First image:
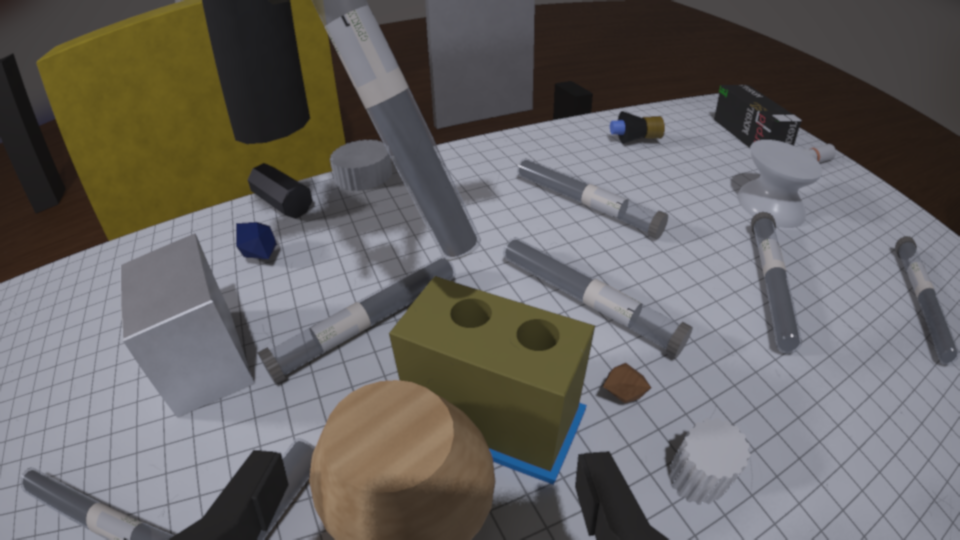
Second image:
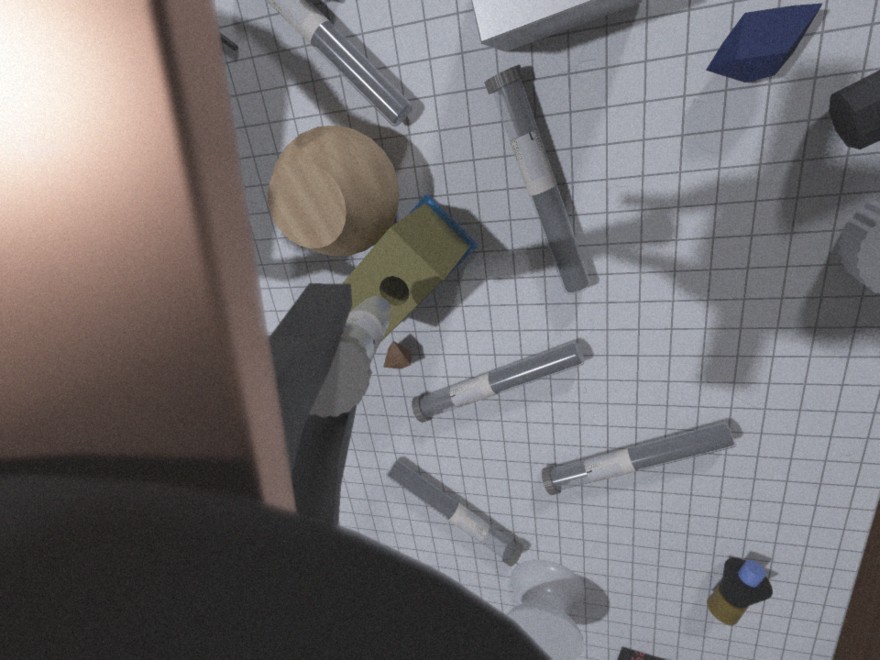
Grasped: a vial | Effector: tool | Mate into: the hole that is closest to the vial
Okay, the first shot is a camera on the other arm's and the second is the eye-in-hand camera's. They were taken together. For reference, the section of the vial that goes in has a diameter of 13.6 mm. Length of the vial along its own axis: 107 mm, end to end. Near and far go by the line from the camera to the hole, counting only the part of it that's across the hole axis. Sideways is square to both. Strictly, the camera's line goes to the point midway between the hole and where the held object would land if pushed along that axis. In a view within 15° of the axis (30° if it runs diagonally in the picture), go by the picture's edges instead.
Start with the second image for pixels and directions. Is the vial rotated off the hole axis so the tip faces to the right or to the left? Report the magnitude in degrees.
left, 1 deg

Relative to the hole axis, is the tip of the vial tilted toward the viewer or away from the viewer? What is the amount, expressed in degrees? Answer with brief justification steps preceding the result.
If it were straight, the vial would be seen about 34° from end-on
It's seen about 9° from end-on
Its rear end leans 34 - 9 = 25° toward the viewer, so its tip points away from the viewer
Answer: away, 25 deg

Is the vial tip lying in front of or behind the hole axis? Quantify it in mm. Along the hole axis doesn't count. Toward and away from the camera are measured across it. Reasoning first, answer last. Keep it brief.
The second image: tip at (376, 312), hole at (394, 291)
The first image: tip at (462, 249), hole at (471, 312)
Let g be the gap along the axis, d the offset away from the second image's camera, and s the offset to the right in the second image
s ≈ 0.8 mm
In the second image it looks 11.5 mm out along the axis: 0.51 g + 0.86 d = 11.5
In the first image it looks 20.1 mm out along the axis: 0.7 g - 0.35 d + 0.62 s = 20.1
Solving: g = 26.8 mm, d = -2.5 mm
Answer: in front, 2.5 mm
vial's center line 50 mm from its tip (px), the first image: (391, 106)
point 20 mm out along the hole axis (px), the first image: (468, 269)
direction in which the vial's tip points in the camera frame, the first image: [0.40, 0.81, 0.43]
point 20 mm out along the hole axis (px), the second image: (377, 308)
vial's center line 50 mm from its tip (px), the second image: (361, 331)
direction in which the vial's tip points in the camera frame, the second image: [-0.04, -0.15, 0.99]
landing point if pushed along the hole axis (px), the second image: (398, 289)
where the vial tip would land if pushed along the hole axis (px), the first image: (466, 309)
